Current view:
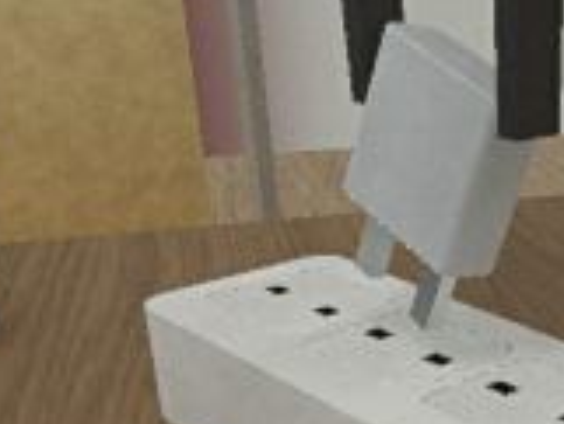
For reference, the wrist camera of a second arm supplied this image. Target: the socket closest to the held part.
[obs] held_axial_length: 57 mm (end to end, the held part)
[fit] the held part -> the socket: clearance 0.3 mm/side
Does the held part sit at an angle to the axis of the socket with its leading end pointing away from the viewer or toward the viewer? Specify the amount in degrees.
away, 9°
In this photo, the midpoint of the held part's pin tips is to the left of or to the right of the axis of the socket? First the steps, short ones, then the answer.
Leading end at (395, 297), socket at (407, 346)
Gap along the axis ≈ 12.6 mm
Pushed straight in, it lands at (399, 349)
Its miss has a component of 8.9 px to the left
Scale that way ≈ 4.5 px/mm
Offset = 8.9 / 4.5 = 2.0 mm
Answer: left
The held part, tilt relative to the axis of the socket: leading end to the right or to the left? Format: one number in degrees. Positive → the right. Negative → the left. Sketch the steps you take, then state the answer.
Leading end at (395, 297)
50 mm back along its center line: (457, 93)
If it were straight, that would be at (379, 73)
The difference has a component of 75.9 px to the right
At about 4.96 px/mm, that's 75.9 / 4.96 = 15.3 mm
Its upper end leans asin(15.3 / 50) = 18° that way, so its leading end points to the left
Answer: -18
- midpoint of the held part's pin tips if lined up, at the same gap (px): (404, 295)
